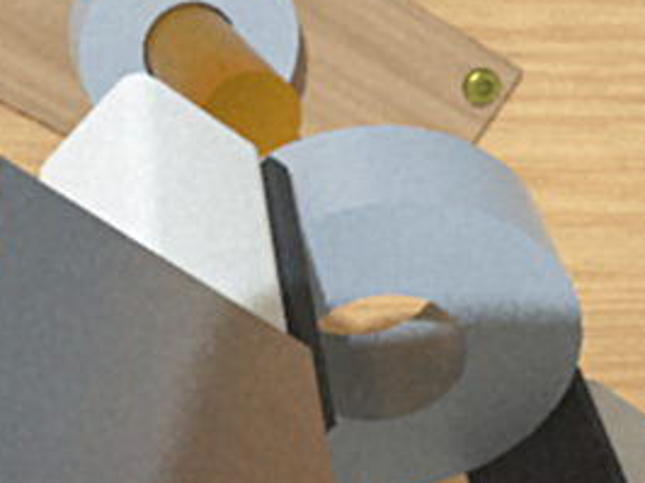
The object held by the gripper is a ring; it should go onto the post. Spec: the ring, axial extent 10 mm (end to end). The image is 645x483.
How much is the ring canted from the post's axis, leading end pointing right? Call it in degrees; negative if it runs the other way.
10
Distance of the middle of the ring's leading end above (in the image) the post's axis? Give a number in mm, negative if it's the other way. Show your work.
Leading end at [361, 276], post at [250, 122]
Gap along the axis ≈ 45.2 mm
Pushed straight on, it lands at [226, 107]
Its miss has a component of 15.8 px up in the image
Scale that way ≈ 8.03 px/mm
Offset = 15.8 / 8.03 = 2.0 mm
=> 2.0
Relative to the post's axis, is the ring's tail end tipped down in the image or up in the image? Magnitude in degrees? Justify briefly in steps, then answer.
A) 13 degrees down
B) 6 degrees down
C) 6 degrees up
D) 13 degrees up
Leading end at [361, 276]
10 mm back along its center line: [380, 356]
If it were straight, that would be at [405, 331]
The difference has a component of 26.0 px down in the image
At about 11.13 px/mm, that's 26.0 / 11.13 = 2.3 mm
Its tail end leans asin(2.3 / 10) = 13° that way, so its leading end points up in the image
=> A
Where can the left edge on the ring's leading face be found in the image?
[179, 270]
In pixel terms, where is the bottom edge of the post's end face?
[248, 171]
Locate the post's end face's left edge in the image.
[199, 125]
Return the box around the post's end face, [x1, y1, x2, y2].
[199, 71, 301, 171]
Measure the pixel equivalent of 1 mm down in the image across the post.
8.0
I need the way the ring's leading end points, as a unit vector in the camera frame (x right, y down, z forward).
[0.00, -0.58, 0.81]
